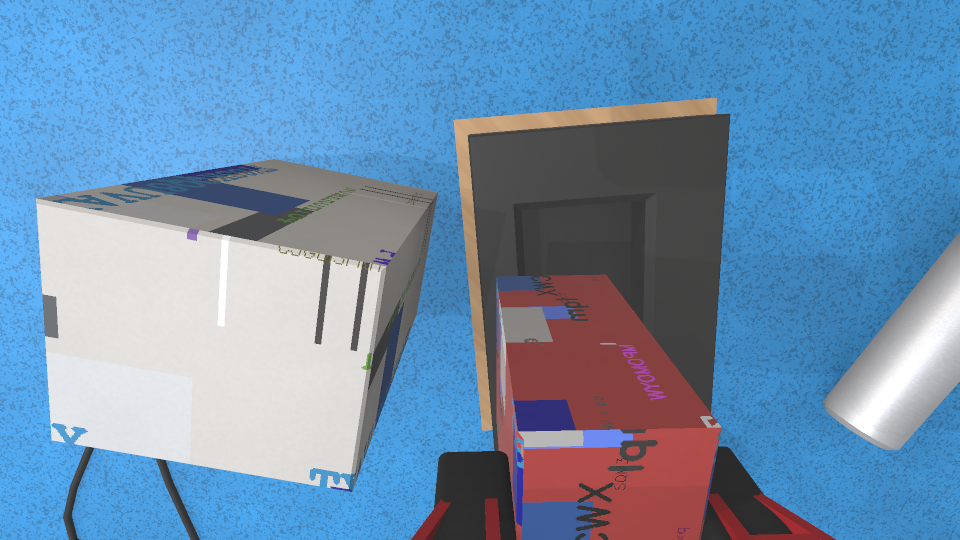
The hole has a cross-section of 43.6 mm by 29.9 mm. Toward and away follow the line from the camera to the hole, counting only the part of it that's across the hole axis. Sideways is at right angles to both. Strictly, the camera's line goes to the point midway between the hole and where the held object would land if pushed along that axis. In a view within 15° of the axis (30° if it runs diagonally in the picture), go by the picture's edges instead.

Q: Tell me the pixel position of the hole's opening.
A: [586, 292]
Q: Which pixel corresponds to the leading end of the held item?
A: [547, 351]
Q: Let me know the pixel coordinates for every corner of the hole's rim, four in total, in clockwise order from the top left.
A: [522, 211], [648, 201], [645, 366], [531, 374]
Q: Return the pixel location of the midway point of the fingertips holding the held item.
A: [583, 479]
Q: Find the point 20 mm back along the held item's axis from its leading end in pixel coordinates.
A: [563, 404]
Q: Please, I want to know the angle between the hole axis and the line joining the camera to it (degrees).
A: 22.6
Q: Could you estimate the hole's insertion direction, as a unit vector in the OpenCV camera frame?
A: [0.01, -0.29, 0.96]
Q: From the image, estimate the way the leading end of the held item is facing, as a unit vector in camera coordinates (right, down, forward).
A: [-0.02, -0.34, 0.94]
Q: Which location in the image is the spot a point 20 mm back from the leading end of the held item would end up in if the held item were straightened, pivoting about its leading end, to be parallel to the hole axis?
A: [561, 399]
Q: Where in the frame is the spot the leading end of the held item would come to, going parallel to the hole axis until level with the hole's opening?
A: [540, 324]
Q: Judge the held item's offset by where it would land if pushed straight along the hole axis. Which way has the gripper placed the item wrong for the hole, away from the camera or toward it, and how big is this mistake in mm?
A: Away from the camera, 3.3 mm.
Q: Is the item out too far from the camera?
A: Yes
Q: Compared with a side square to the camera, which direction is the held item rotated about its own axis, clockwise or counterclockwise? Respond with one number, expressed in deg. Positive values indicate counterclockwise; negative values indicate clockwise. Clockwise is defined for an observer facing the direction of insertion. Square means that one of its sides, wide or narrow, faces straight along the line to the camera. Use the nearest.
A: -16.7
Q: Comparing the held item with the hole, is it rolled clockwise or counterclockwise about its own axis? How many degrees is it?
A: 3.9° clockwise
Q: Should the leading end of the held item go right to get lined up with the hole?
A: yes
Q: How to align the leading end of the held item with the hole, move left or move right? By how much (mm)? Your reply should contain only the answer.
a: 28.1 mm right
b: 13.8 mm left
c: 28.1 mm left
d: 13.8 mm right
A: d
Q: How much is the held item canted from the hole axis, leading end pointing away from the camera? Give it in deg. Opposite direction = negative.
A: -3.2
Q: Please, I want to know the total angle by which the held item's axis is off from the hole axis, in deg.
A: 3.2
